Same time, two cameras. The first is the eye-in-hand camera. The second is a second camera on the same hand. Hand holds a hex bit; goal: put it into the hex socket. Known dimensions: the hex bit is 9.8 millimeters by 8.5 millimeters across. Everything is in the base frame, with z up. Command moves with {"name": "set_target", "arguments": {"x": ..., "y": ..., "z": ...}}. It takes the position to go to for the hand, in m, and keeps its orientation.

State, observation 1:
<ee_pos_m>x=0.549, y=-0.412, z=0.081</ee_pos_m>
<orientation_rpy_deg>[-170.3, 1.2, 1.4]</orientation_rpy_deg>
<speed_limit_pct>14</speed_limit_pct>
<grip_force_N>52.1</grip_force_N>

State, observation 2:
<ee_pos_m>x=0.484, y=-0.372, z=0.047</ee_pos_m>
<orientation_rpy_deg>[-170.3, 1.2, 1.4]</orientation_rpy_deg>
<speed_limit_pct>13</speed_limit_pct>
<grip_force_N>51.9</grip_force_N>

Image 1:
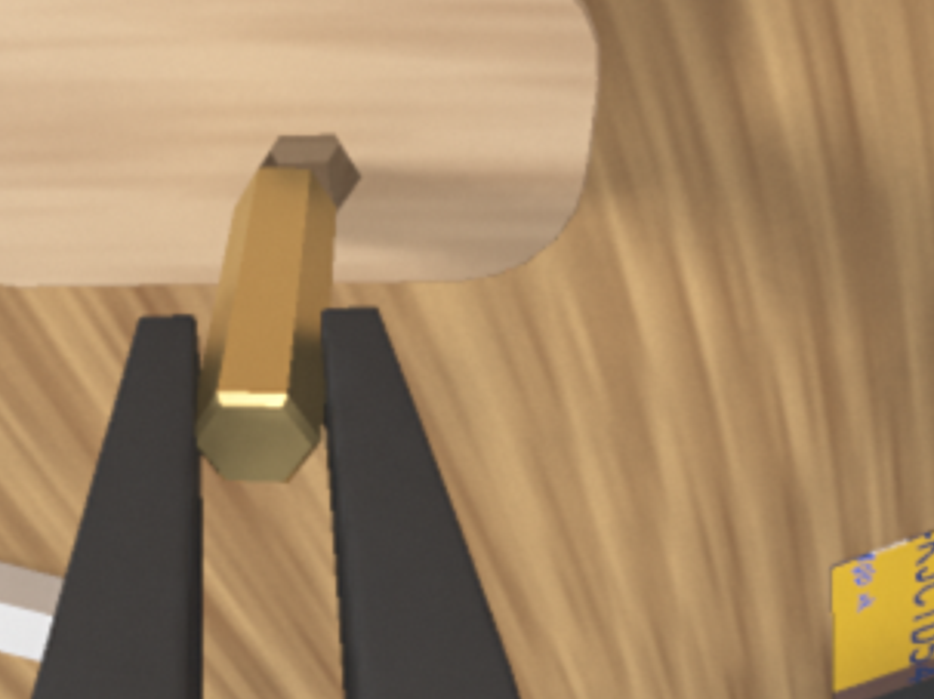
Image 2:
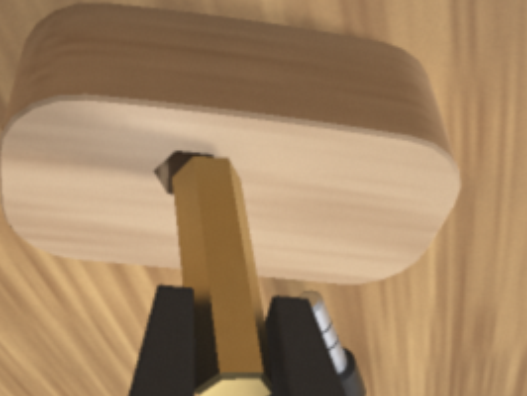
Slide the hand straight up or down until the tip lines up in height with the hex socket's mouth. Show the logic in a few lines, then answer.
Now at x=0.484, y=-0.372, z=0.047
Move by x=0.000, y=0.000, z=-0.002
x: 0.484 + 0.000 = 0.484
y: -0.372 + 0.000 = -0.372
z: 0.047 - 0.002 = 0.045
So: {"name": "set_target", "arguments": {"x": 0.484, "y": -0.372, "z": 0.045}}

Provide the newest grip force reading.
51.9 N
